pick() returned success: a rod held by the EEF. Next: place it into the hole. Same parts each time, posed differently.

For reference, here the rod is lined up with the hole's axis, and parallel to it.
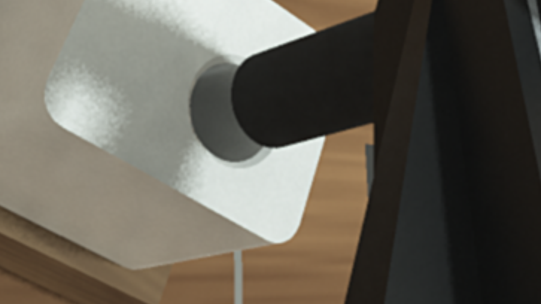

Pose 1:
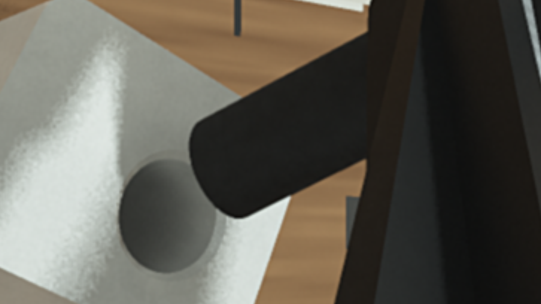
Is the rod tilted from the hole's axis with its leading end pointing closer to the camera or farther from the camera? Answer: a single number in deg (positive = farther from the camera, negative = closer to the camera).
-21.2
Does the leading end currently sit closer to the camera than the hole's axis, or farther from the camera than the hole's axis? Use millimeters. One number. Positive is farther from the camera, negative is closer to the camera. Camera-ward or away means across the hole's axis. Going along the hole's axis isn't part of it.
3.0
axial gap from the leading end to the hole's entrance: 9.6 mm

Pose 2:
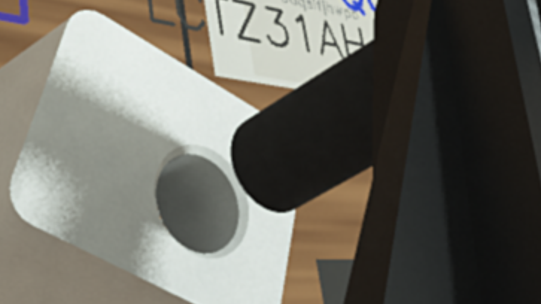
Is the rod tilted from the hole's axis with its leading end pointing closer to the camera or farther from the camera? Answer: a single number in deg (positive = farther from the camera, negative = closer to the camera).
0.1
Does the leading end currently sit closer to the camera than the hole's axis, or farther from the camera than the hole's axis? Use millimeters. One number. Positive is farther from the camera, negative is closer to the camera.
0.0
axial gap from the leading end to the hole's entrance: 16.0 mm

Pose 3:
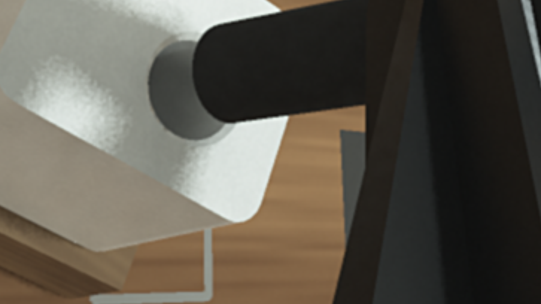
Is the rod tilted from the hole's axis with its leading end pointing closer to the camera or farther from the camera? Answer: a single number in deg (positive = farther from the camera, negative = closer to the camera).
-8.0
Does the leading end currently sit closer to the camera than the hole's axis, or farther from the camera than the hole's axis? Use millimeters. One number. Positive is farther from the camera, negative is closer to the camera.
-2.0
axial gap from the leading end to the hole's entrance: 11.4 mm

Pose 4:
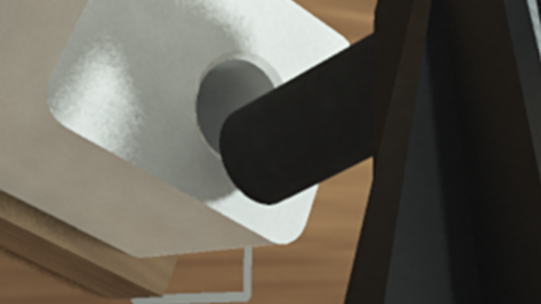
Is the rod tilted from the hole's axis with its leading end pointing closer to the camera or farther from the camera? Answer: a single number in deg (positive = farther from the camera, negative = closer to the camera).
-10.3
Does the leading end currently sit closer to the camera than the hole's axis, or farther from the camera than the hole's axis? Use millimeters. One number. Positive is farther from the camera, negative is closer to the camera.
-5.0
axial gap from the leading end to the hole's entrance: 8.3 mm

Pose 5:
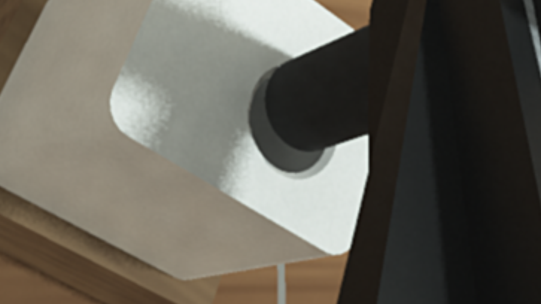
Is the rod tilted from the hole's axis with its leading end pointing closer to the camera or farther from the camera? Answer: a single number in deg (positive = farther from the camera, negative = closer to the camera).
7.8
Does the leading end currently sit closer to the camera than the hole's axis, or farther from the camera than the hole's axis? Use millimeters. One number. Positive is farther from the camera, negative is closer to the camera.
1.3
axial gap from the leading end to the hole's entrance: 2.2 mm
